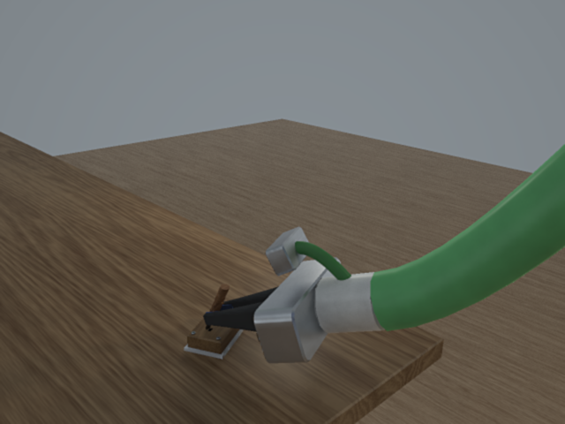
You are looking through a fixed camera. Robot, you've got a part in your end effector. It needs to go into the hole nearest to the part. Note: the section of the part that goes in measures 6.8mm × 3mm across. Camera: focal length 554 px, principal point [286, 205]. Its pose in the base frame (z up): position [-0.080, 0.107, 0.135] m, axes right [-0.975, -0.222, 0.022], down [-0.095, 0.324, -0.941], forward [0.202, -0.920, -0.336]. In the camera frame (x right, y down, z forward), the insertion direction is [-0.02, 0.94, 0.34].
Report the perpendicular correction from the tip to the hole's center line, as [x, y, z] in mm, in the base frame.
[-3.8, 0.4, 0.0]
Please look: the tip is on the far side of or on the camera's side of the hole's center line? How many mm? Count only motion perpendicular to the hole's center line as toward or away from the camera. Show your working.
Tip at [207, 328], hole at [210, 329]
Gap along the axis ≈ 0.9 mm
Pushed straight in, it lands at [207, 329]
Its miss has a component of 0.8 px away from the camera
Scale that way ≈ 0.46 px/mm
Offset = 0.8 / 0.46 = 1.7 mm
So: Far side, 1.7 mm
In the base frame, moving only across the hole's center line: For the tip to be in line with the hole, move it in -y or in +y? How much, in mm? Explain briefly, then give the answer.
Move right ≈ 3.4 mm, along [-0.93, -0.36, 0.00]
Move away from the camera ≈ -1.8 mm, along [0.36, -0.93, 0.00]
y: 3.4 × -0.36 + -1.8 × -0.93 = 0.5 mm
So: +y, 0.5 mm
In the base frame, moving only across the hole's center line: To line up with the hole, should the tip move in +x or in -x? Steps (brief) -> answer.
Move right ≈ 3.4 mm, along [-0.93, -0.36, 0.00]
Move away from the camera ≈ -1.8 mm, along [0.36, -0.93, 0.00]
x: 3.4 × -0.93 + -1.8 × 0.36 = -3.8 mm
So: -x
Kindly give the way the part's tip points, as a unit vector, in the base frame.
[0.37, -0.04, -0.93]
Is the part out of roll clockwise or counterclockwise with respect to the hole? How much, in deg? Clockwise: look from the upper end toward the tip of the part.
Can't tell exactly from this view: probably between 50° clockwise and 24° counterclockwise. A closer look or another angle would help.
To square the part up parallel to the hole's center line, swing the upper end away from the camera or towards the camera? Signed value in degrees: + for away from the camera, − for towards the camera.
10
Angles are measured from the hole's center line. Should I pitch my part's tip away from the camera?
No.
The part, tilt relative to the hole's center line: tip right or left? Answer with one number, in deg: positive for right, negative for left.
-19
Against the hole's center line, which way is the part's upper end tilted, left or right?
Right
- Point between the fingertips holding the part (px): [210, 314]
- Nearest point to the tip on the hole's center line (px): [210, 328]
